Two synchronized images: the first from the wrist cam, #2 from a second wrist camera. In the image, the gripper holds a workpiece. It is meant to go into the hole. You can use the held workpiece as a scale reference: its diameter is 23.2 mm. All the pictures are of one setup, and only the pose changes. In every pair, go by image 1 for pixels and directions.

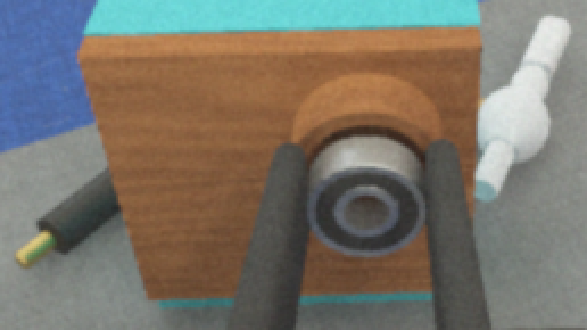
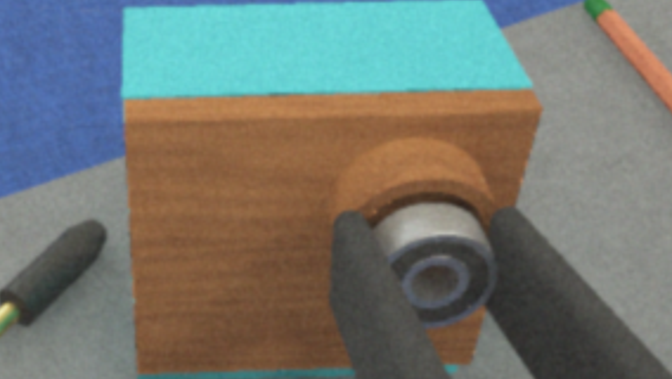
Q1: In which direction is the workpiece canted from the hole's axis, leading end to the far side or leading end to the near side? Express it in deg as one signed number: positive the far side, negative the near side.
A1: +4
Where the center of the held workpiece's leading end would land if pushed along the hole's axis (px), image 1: [366, 173]
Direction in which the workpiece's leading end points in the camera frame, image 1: [-0.03, -0.56, 0.83]

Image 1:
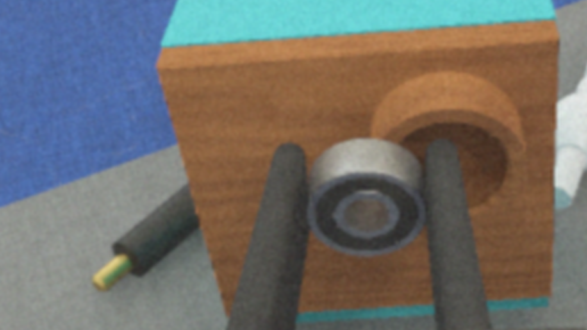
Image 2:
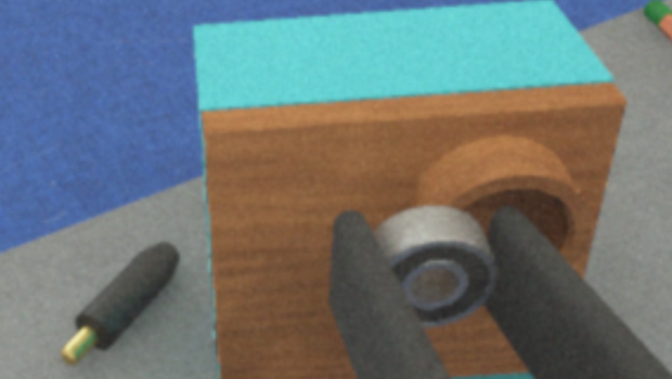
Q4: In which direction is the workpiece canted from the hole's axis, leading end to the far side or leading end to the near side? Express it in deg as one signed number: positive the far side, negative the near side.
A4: -3
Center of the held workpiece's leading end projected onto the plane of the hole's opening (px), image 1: [367, 179]
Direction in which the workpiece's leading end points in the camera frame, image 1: [-0.03, -0.62, 0.78]

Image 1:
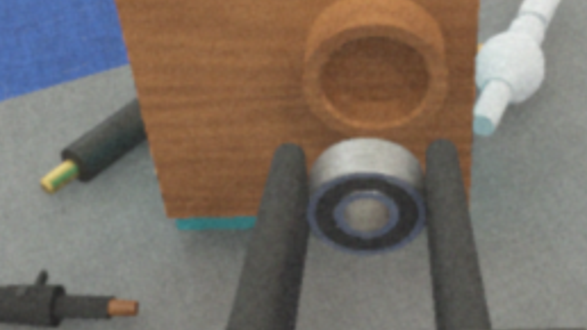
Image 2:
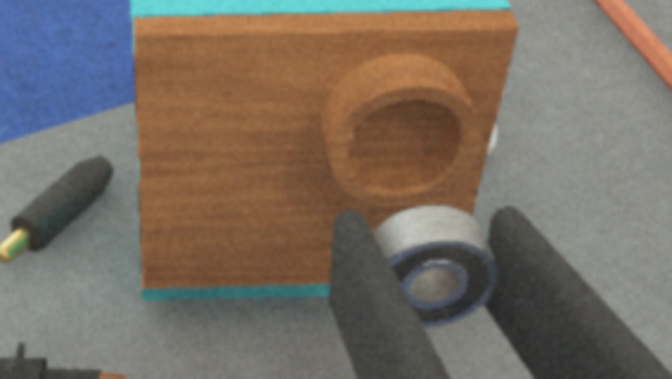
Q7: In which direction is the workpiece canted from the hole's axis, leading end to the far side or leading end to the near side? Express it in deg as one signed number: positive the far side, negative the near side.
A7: 0
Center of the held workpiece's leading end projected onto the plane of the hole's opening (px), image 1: [367, 101]
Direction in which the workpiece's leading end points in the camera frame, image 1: [-0.03, -0.62, 0.79]

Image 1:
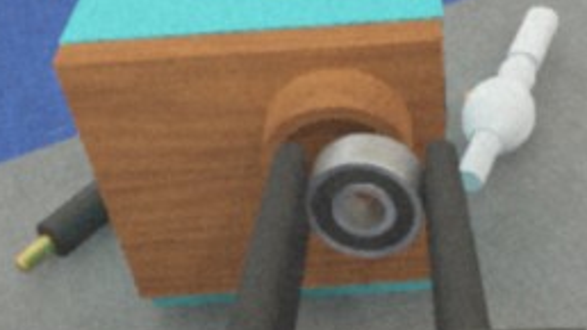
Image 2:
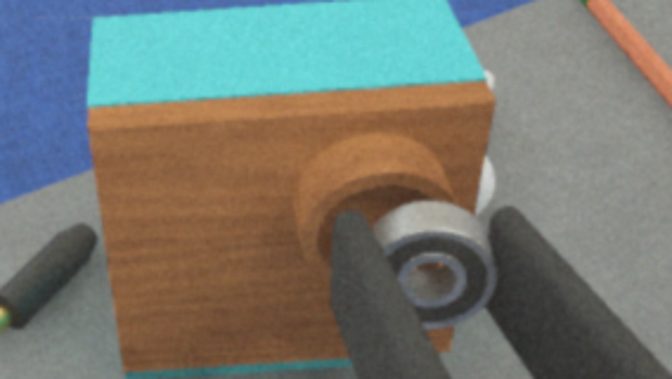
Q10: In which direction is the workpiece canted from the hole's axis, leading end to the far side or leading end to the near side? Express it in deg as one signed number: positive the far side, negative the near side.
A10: +6
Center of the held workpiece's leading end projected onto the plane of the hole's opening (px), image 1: [369, 157]
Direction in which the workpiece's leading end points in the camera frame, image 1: [0.11, -0.52, 0.85]

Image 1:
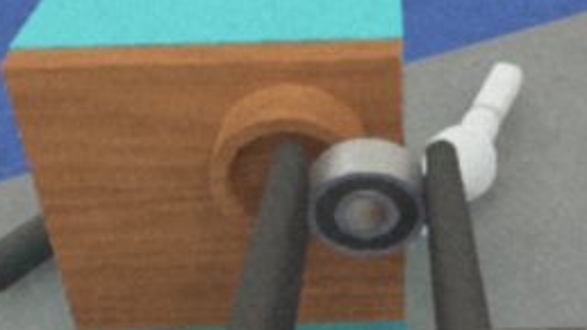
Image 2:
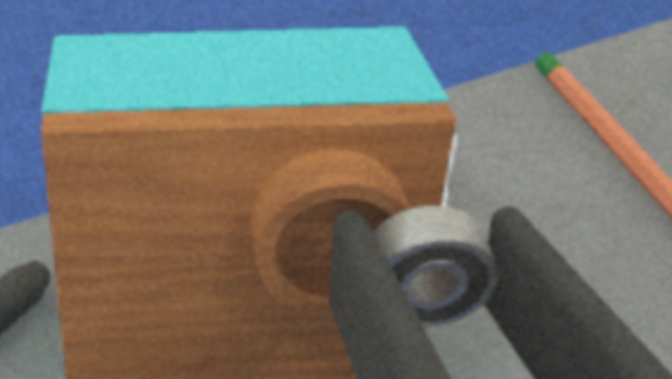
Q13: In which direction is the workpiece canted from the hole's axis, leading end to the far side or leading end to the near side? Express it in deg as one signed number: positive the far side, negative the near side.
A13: -6
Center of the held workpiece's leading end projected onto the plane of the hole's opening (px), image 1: [366, 177]
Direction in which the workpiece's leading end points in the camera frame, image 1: [-0.03, -0.62, 0.78]

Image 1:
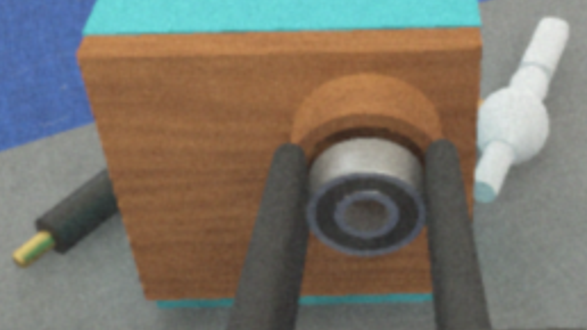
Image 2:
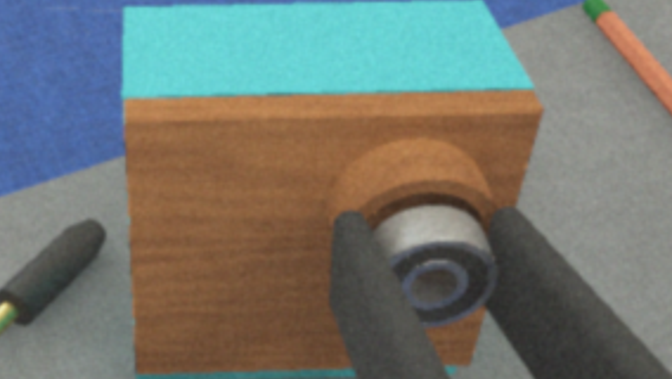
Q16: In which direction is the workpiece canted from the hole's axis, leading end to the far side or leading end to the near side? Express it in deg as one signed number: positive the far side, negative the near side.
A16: 0
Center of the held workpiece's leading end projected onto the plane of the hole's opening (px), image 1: [367, 174]
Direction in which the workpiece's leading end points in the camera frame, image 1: [-0.03, -0.62, 0.78]
